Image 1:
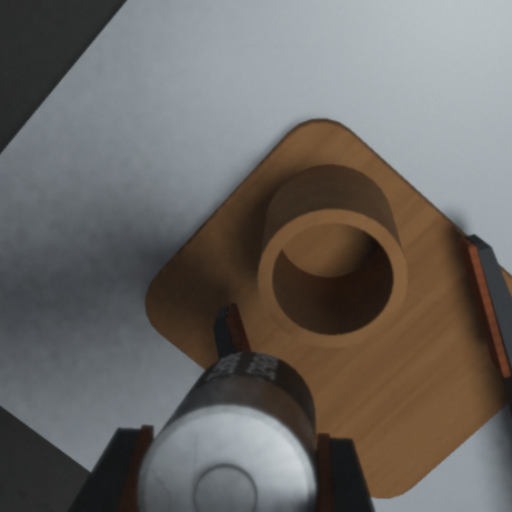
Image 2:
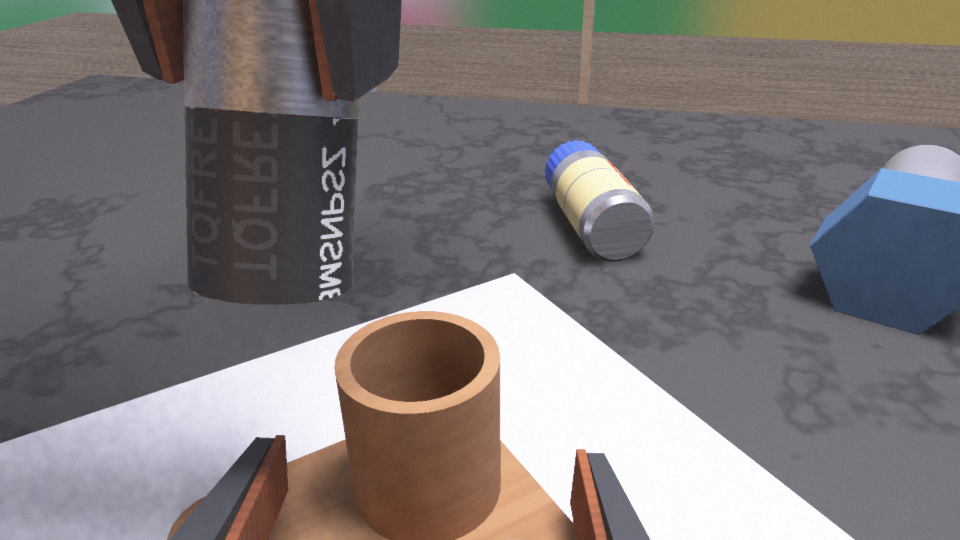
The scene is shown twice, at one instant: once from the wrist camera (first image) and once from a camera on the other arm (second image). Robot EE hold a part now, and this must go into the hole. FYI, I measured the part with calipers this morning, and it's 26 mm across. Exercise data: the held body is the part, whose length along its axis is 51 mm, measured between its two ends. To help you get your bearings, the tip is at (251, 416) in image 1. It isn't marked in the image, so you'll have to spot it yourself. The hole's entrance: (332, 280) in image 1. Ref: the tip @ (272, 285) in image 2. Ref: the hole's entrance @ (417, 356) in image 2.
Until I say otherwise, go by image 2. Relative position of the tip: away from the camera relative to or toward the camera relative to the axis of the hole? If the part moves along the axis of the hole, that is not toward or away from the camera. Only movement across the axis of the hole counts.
toward

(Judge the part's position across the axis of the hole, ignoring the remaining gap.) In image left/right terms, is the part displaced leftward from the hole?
Yes

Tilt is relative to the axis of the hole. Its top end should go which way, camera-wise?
Toward the camera.

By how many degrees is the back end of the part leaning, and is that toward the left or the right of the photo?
9°, toward the right.
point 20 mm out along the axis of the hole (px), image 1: (335, 319)
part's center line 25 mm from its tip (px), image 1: (240, 449)
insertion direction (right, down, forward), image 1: [0.01, -0.32, 0.95]
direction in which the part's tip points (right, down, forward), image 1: [0.02, 0.01, 1.00]
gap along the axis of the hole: 25.5 mm
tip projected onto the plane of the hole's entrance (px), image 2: (296, 402)
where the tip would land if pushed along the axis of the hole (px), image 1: (258, 356)

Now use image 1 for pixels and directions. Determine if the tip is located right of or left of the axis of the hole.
left

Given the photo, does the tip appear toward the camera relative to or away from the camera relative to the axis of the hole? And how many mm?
away, 19.4 mm

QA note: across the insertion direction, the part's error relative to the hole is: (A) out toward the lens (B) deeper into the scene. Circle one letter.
B
